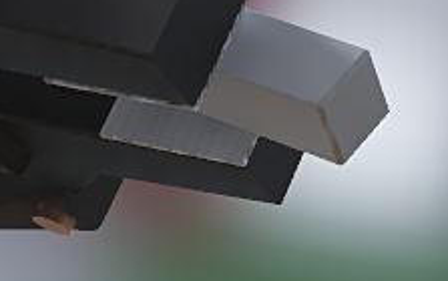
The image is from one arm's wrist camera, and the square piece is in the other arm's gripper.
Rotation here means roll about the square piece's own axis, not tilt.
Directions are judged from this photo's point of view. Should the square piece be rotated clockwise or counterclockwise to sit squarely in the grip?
counterclockwise
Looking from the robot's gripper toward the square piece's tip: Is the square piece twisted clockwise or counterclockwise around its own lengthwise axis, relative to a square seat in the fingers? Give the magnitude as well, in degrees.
counterclockwise, 13 deg
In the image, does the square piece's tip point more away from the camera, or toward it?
toward
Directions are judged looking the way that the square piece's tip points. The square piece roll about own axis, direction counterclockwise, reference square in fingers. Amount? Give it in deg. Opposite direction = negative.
13
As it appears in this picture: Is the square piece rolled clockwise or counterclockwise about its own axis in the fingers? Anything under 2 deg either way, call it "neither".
clockwise
